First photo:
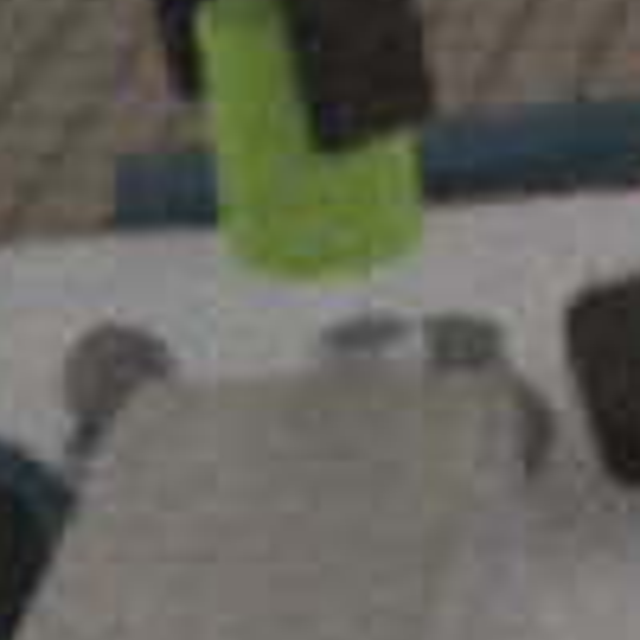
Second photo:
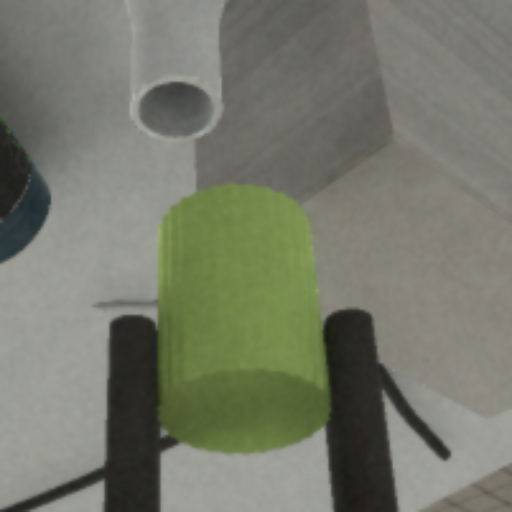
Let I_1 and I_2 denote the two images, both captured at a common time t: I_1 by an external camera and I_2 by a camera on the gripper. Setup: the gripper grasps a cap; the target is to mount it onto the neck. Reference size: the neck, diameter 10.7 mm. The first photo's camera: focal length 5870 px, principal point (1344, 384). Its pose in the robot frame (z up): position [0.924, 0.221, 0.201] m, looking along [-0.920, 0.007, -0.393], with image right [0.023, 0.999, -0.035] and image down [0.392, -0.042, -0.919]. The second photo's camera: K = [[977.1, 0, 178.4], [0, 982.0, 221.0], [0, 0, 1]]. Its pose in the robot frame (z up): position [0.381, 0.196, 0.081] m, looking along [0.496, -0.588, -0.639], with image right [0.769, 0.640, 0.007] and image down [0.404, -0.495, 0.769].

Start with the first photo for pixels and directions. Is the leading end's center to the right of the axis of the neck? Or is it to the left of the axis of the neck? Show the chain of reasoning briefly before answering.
Leading end at (324, 242), neck at (366, 334)
Gap along the axis ≈ 12.8 mm
Pushed straight on, it lands at (339, 375)
Its miss has a component of 30.9 px left
Scale that way ≈ 11.28 px/mm
Offset = 30.9 / 11.28 = 2.7 mm
Answer: left

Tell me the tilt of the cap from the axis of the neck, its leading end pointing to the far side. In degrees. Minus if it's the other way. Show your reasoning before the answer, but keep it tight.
If it were straight, the cap would be seen about 69° from end-on
It's seen about 69° from end-on
Its back end leans 69 - 69 = 0°
Answer: 0

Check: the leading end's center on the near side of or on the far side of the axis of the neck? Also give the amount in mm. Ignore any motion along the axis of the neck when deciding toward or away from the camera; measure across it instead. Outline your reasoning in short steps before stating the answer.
The first photo: leading end at (324, 242), neck at (366, 334)
The second photo: leading end at (234, 234), neck at (176, 110)
Let g be the gap along the axis, d the offset away from the first photo's camera, and s the offset to the right in the first photo
s ≈ -2.7 mm
In the first photo it looks 8.5 mm out along the axis: 0.93 g + 0.37 d = 8.5
In the second photo it looks 6.4 mm across the axis (right is positive): -0.87 d + 0.5 s = 6.4
Solving: g = 12.7 mm, d = -8.9 mm
Answer: 8.9 mm to the near side

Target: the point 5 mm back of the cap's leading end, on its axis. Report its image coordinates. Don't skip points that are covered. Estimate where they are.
(318, 189)

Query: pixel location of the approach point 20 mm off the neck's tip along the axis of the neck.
(343, 128)

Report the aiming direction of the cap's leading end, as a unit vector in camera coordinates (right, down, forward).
[0.04, 0.92, 0.39]

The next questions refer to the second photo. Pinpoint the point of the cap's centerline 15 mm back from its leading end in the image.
(240, 349)

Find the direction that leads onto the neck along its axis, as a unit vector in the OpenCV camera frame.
[-0.01, -0.77, 0.64]

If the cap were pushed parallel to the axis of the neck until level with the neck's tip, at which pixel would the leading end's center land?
(229, 151)
